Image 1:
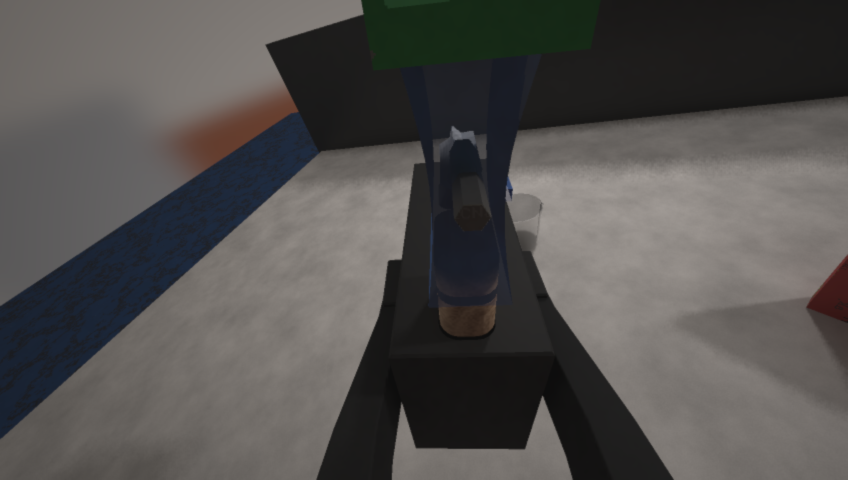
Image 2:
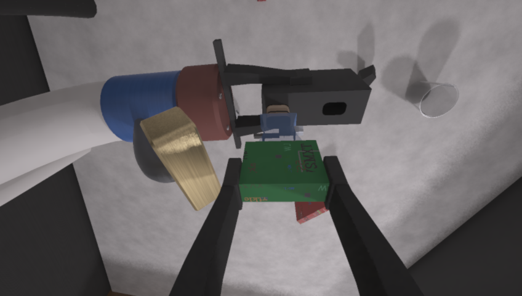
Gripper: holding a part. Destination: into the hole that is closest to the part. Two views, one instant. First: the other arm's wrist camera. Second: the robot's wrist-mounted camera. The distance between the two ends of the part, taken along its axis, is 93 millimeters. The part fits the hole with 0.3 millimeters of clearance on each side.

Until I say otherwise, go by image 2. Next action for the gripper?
It's lined up and straight, so slide it straight in.
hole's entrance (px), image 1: (465, 302)
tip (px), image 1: (465, 301)
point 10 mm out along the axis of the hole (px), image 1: (464, 273)
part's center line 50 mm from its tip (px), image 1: (461, 74)
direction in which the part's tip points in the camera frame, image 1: [0.09, 0.77, 0.63]
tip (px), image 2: (277, 110)
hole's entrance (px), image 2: (277, 110)
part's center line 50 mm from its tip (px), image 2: (279, 144)
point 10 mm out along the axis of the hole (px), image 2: (277, 116)
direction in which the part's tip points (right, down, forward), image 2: [0.03, -0.63, 0.77]
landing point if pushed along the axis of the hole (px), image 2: (277, 110)
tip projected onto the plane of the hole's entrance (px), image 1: (465, 302)
